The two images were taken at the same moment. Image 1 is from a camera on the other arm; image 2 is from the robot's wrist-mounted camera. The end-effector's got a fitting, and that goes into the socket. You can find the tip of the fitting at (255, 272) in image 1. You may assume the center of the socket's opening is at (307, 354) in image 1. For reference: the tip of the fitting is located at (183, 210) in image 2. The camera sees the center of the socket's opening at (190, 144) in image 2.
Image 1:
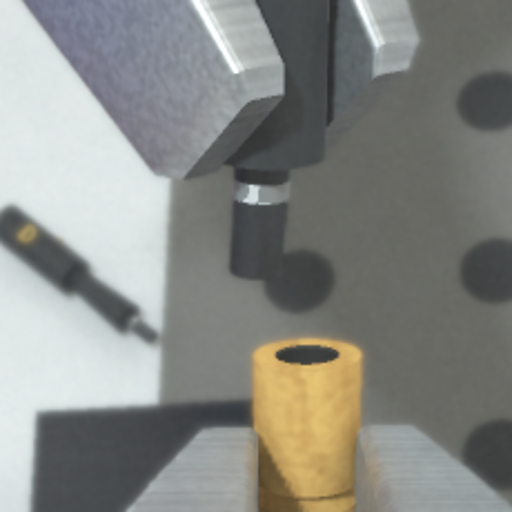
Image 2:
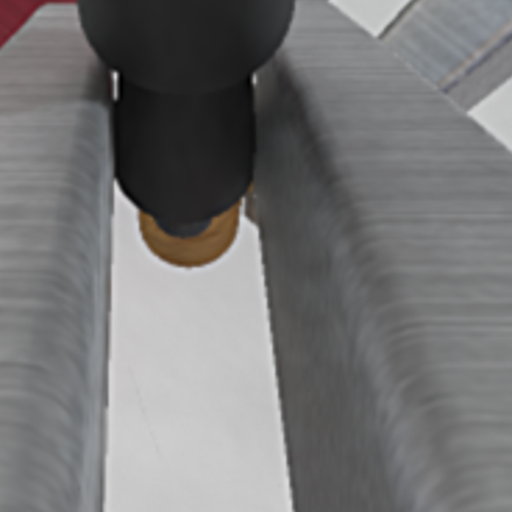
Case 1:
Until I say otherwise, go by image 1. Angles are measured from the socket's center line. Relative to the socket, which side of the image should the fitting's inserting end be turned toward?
Right
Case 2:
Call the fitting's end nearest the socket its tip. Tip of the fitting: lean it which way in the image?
Right
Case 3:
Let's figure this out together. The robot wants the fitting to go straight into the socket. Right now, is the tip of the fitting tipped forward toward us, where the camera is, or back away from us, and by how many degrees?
Back away from us, 4.5 degrees.
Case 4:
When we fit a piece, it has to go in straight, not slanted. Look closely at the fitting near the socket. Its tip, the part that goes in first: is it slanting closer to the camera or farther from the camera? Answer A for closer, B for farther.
B
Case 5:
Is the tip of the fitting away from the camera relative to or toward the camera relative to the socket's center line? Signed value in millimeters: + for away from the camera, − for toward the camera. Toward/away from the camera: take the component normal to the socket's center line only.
5.7
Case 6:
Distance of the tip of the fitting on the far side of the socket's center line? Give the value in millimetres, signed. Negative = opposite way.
5.7
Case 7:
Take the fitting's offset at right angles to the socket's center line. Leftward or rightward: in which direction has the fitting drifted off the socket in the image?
Leftward
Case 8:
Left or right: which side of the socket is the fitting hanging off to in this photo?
left
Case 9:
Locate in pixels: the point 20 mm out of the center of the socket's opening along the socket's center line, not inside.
(308, 114)
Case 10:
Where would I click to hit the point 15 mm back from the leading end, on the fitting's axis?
(267, 98)
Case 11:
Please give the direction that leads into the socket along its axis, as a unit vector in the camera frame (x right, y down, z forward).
[0.06, 0.90, 0.43]
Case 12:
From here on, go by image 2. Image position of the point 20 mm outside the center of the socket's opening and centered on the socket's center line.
(193, 57)
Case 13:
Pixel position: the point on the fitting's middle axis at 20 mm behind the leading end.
(184, 98)
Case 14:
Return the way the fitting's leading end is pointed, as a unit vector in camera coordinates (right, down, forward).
[0.13, 0.38, 0.92]
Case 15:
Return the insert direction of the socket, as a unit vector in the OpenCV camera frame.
[0.14, 0.28, 0.95]
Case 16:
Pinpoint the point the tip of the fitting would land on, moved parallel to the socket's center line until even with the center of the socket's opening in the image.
(182, 230)
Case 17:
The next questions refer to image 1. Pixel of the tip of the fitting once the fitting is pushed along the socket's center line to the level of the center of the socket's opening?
(256, 336)
